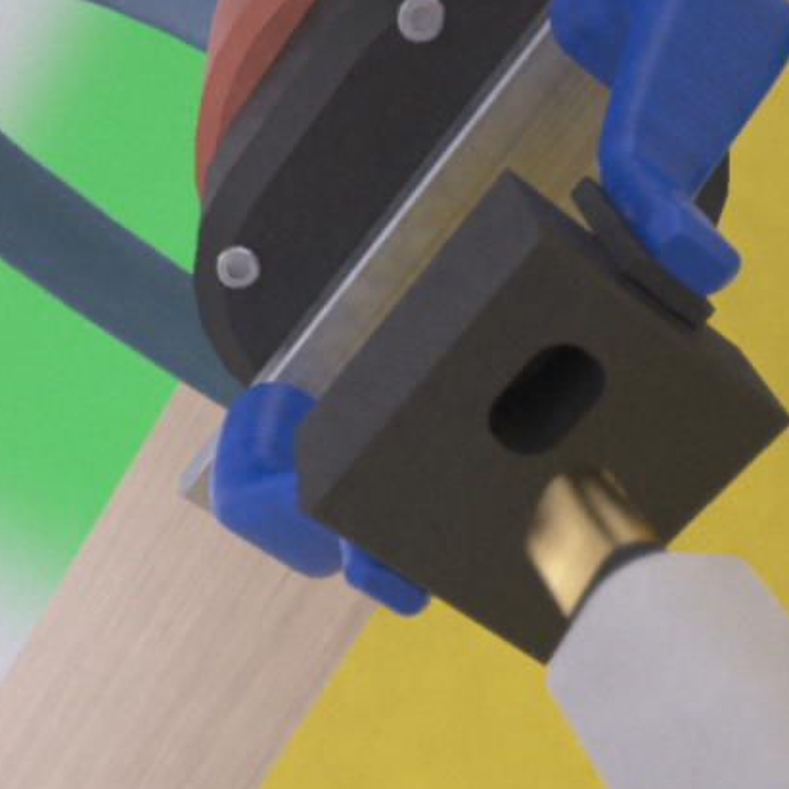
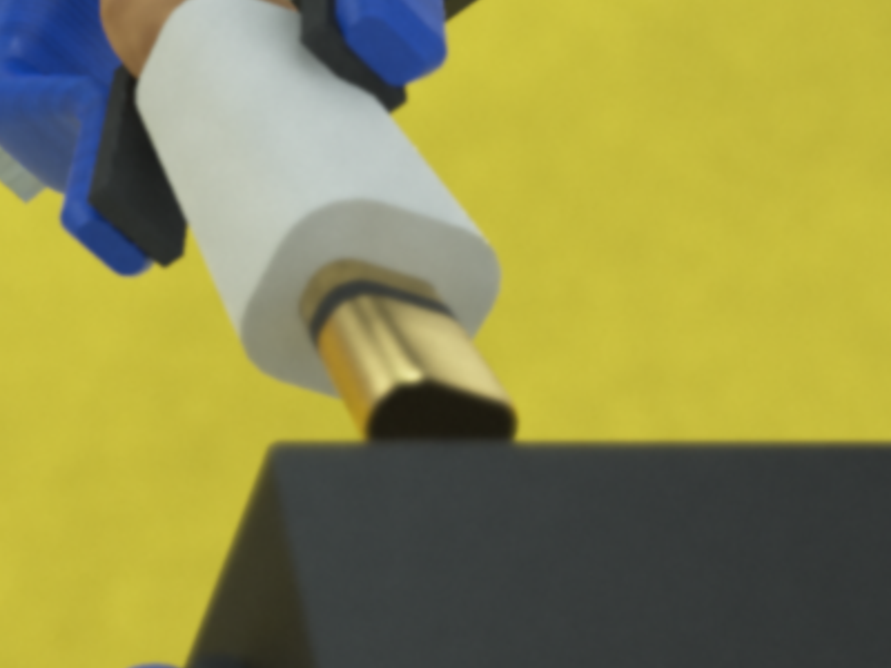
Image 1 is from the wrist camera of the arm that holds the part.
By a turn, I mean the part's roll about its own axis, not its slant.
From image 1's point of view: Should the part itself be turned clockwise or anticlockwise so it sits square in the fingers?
anticlockwise
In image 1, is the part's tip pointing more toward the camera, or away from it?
away
